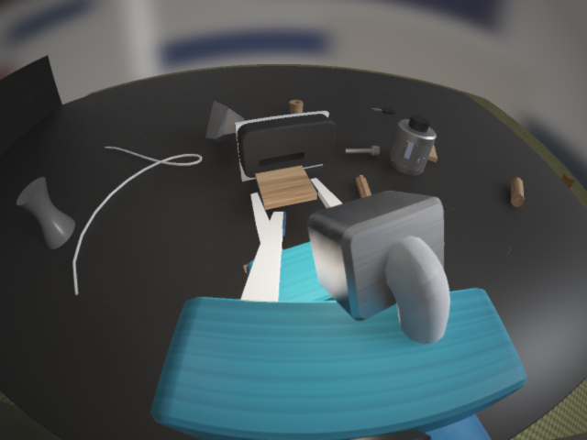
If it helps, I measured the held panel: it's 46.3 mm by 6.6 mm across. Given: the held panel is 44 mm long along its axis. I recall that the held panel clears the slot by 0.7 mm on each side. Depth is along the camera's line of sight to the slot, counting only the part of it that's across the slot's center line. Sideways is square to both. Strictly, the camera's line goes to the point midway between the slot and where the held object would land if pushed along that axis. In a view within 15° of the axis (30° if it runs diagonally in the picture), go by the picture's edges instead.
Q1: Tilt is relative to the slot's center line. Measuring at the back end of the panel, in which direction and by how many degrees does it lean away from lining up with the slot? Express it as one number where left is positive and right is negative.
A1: +4°
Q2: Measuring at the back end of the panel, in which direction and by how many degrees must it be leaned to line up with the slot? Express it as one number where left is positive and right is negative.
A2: -4°
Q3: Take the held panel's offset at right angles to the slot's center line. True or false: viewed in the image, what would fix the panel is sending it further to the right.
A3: True
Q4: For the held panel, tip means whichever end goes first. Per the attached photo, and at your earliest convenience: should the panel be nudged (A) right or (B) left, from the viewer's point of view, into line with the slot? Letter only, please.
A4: A
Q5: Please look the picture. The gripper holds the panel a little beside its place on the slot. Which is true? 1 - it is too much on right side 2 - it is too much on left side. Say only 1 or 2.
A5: 2
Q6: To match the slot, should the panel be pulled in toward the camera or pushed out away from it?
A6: Pulled in
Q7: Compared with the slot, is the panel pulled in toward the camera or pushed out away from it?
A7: Pushed out
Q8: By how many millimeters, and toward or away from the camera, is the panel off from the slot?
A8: 2 mm away from the camera.
